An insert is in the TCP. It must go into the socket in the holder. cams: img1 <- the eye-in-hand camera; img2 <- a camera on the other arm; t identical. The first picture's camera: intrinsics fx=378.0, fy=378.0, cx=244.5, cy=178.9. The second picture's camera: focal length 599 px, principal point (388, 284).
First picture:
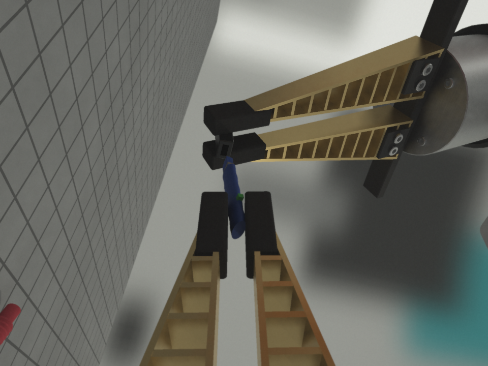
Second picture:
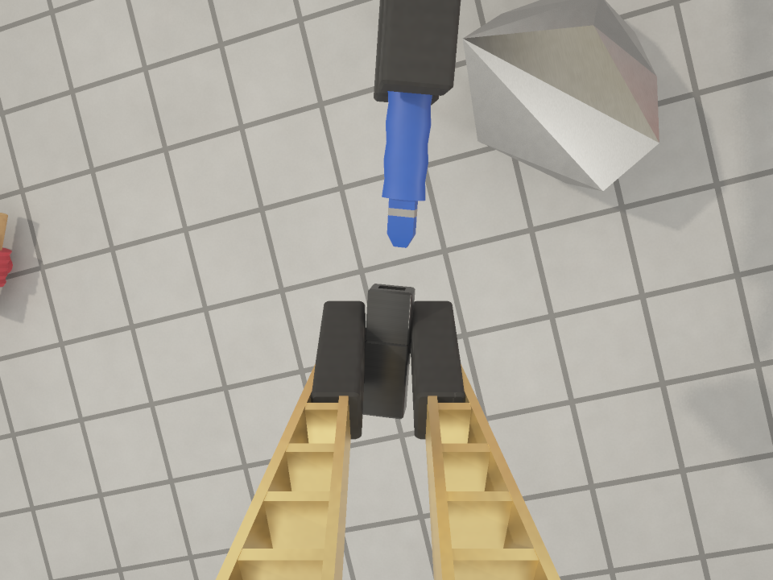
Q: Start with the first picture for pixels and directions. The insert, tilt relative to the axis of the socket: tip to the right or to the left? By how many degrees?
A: 3.1° left

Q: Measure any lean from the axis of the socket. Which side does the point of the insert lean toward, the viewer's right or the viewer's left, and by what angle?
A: The viewer's left, 3.1°

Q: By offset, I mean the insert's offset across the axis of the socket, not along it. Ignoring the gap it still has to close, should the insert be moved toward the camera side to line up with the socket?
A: No

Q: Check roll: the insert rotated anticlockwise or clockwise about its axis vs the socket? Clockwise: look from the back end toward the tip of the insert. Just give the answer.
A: Clockwise

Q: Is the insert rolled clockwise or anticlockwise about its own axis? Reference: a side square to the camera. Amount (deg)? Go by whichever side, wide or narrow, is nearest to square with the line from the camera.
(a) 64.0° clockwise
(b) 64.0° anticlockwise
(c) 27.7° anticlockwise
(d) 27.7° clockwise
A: d

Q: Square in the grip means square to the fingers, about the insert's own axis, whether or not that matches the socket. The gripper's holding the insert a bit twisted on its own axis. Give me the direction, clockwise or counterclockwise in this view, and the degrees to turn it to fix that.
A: Counterclockwise, 20.9°

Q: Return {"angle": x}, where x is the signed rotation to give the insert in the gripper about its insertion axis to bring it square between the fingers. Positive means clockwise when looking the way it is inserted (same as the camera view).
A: {"angle": -20.9}

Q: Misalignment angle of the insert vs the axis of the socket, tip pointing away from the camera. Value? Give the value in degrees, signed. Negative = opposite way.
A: -0.9
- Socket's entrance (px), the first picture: (224, 150)
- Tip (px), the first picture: (226, 159)
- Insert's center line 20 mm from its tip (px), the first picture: (232, 191)
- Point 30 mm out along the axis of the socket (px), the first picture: (227, 196)
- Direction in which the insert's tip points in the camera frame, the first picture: [-0.13, -0.59, 0.80]
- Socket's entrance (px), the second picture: (392, 288)
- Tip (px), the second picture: (400, 246)
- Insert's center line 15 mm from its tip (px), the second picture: (405, 165)
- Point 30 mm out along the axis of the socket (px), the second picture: (402, 126)
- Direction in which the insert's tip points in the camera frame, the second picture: [-0.06, 0.96, 0.27]
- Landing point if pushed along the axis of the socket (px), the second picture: (397, 288)
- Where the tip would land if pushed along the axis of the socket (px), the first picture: (226, 148)
